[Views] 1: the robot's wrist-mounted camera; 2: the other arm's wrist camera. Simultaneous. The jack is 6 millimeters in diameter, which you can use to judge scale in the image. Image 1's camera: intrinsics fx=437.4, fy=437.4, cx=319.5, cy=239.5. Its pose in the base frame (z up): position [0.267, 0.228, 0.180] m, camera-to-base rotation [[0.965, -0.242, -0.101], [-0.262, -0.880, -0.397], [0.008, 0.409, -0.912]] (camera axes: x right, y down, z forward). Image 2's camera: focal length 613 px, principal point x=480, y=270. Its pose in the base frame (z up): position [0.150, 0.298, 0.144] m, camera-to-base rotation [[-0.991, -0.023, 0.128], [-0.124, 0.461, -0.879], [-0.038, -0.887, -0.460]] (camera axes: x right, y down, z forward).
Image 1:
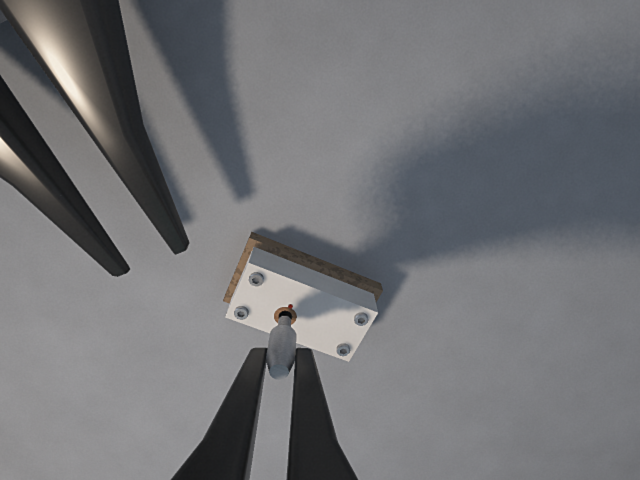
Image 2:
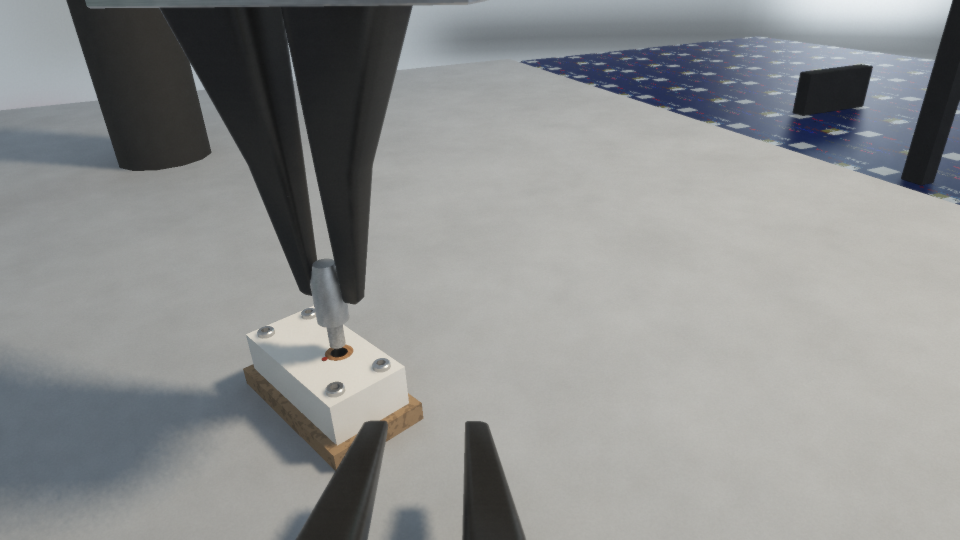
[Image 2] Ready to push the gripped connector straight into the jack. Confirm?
Yes. It's lined up and straight, so slide it straight in.
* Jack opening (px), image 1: x=285, y=316
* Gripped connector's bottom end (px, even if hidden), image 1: x=284, y=320
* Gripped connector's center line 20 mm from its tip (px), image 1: x=281, y=350
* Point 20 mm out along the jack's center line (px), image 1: x=282, y=345
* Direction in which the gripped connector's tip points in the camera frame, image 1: [-0.01, -0.41, 0.91]
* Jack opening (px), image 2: x=339, y=352
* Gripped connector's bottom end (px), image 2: x=338, y=346
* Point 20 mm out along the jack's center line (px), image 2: x=330, y=303
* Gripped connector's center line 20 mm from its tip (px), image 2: x=329, y=296
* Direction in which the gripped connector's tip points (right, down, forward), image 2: [0.04, 0.89, 0.46]
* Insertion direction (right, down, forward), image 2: [0.04, 0.89, 0.46]
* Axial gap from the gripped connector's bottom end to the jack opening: 2.7 mm
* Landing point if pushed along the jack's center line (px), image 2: x=339, y=352
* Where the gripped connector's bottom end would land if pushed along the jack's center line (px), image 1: x=285, y=316
